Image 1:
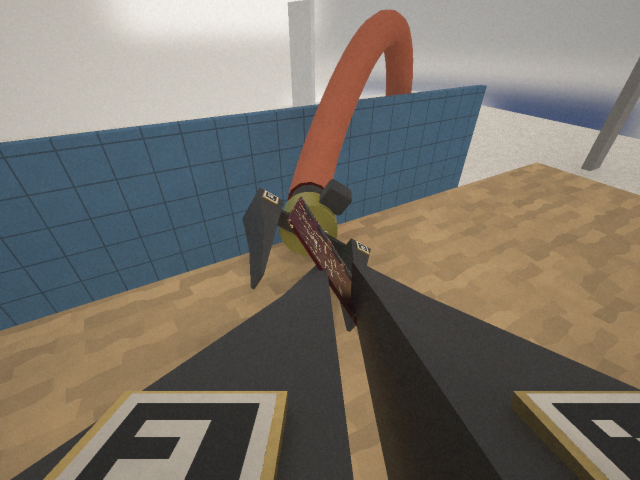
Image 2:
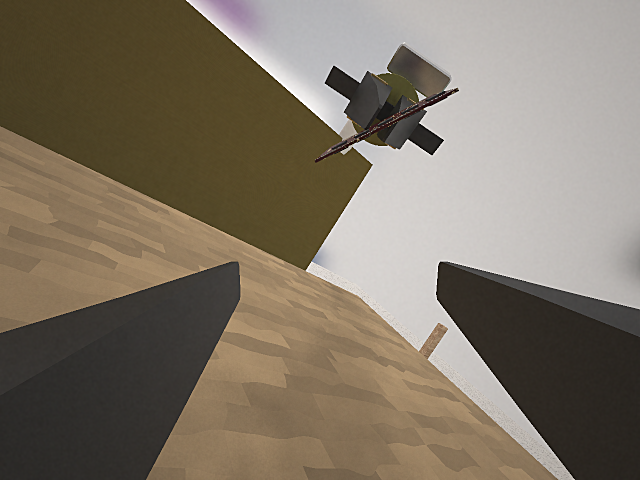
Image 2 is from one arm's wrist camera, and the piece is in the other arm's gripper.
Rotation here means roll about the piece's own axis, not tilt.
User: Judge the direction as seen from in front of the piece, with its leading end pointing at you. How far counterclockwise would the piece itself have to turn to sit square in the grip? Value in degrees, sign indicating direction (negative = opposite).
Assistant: +32
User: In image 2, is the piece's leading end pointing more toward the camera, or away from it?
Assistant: toward
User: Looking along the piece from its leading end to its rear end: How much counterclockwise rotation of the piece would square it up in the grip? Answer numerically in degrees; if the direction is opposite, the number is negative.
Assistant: +32
